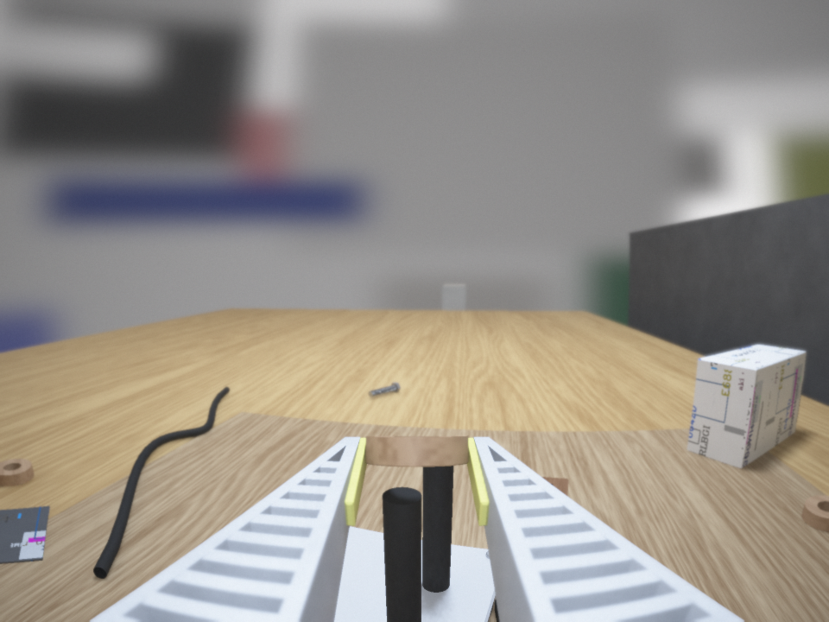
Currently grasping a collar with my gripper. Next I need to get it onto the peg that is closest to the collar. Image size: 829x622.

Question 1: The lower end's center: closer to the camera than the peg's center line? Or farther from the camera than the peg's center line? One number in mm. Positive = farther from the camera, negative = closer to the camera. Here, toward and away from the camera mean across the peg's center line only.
6.5

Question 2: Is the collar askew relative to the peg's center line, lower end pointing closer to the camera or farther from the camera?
Closer

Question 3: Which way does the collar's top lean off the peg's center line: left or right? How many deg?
0°

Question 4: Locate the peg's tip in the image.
[401, 495]

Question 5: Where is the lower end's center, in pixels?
[417, 463]

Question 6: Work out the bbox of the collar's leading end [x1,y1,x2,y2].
[365, 460, 468, 467]

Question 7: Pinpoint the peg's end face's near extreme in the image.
[401, 504]

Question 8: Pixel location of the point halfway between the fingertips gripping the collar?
[416, 448]

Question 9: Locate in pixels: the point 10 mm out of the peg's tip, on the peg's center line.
[401, 461]

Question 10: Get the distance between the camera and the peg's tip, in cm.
12.5 cm

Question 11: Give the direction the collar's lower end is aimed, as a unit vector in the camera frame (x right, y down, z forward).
[0.00, 0.96, -0.28]

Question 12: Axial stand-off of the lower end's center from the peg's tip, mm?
6.4 mm

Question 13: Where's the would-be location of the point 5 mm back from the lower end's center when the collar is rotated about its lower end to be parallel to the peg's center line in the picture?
[416, 446]

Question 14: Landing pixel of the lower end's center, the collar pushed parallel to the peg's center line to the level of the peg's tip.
[417, 484]
